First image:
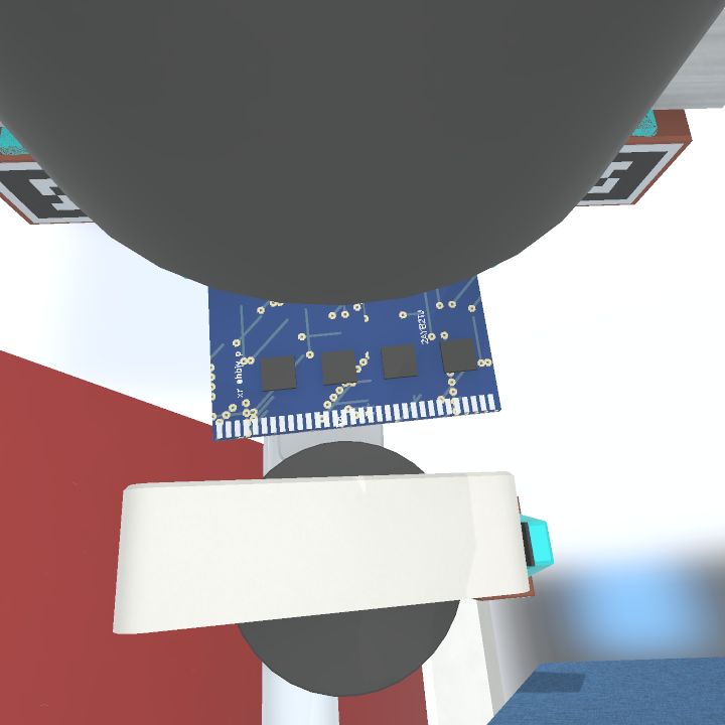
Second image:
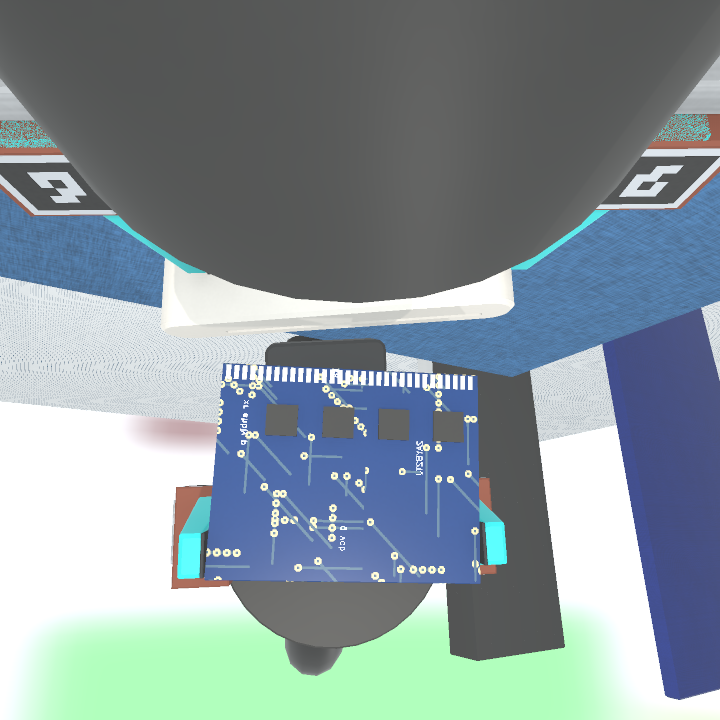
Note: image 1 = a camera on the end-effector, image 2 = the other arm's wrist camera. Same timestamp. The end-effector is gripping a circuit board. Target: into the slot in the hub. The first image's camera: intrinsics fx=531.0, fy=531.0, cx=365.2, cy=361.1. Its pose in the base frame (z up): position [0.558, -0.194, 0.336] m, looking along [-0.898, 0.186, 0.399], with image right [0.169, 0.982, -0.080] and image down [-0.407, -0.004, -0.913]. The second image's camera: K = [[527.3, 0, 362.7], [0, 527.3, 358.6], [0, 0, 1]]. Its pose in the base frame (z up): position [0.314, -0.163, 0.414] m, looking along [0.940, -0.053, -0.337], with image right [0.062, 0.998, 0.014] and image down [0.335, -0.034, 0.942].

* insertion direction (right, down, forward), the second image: [-0.02, -0.97, 0.22]
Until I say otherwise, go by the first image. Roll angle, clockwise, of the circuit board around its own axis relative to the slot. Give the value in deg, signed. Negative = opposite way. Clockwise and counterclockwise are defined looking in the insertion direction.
14.5
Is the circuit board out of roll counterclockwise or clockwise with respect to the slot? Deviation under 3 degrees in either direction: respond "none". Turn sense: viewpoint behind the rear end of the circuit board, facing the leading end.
clockwise
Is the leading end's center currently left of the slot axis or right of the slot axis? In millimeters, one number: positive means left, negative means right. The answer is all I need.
-1.1
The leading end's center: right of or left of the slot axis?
right
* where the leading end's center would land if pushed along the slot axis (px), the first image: (362, 475)
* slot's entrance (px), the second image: (349, 323)
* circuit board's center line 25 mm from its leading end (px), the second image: (349, 468)
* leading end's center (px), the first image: (359, 425)
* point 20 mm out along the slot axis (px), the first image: (353, 392)
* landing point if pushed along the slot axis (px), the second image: (351, 328)
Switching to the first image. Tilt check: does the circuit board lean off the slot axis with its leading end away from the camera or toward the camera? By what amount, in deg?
away, 1.4 degrees
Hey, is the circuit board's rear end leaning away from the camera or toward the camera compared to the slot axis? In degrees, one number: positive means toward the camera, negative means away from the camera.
1.4
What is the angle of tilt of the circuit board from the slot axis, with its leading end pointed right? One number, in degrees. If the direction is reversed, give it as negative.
3.1
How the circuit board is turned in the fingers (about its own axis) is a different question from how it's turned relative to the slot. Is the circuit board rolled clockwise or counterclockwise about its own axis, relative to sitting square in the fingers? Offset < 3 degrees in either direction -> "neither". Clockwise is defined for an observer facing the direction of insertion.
neither
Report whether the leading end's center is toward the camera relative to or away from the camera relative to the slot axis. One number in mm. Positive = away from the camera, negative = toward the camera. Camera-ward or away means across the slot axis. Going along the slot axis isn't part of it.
-4.5
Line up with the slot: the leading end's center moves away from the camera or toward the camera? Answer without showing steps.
away
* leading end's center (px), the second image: (352, 369)
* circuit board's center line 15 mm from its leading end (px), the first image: (352, 362)
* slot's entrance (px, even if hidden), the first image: (357, 477)
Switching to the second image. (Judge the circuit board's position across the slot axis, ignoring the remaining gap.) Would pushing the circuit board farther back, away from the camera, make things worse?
Yes
